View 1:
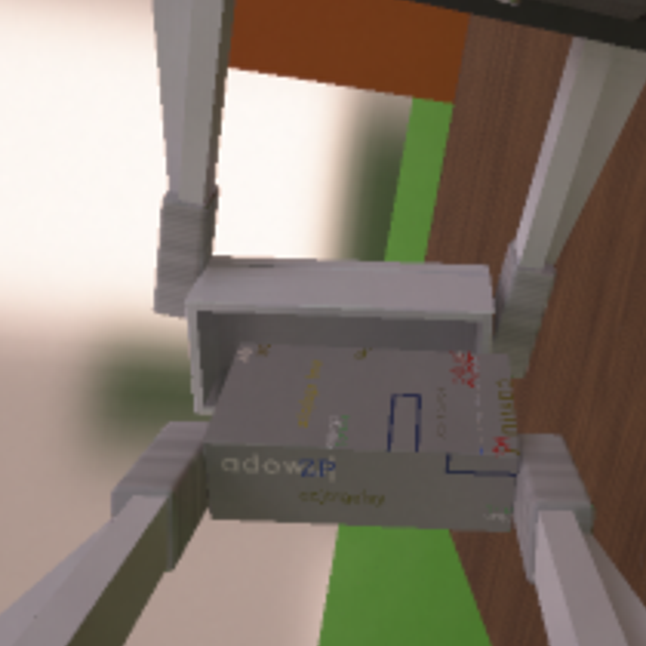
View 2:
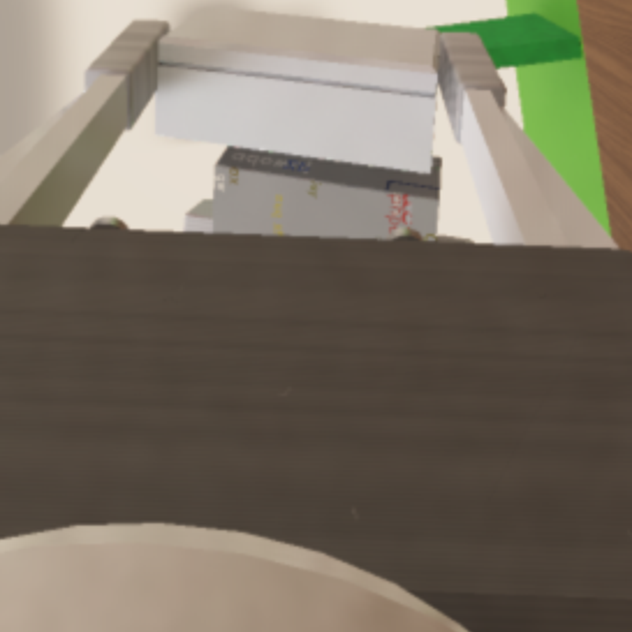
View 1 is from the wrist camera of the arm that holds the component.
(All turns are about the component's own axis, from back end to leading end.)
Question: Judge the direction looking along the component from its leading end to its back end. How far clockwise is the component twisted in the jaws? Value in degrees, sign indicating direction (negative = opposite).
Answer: 0.0
